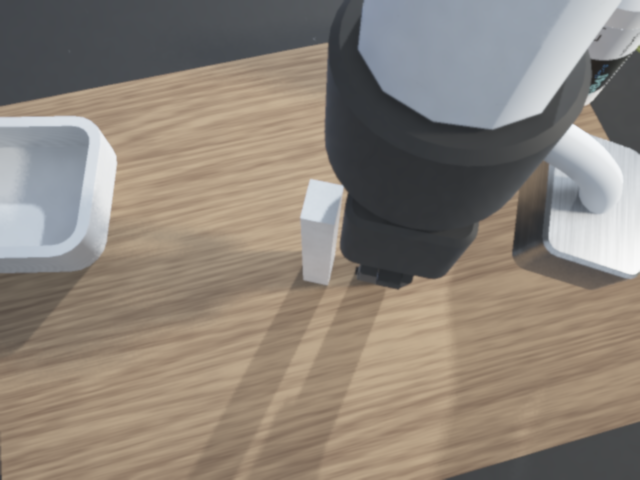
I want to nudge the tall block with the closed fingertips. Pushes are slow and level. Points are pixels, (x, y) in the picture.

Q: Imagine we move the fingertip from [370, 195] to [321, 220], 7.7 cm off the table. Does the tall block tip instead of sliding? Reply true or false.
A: true

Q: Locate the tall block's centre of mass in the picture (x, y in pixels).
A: [320, 240]
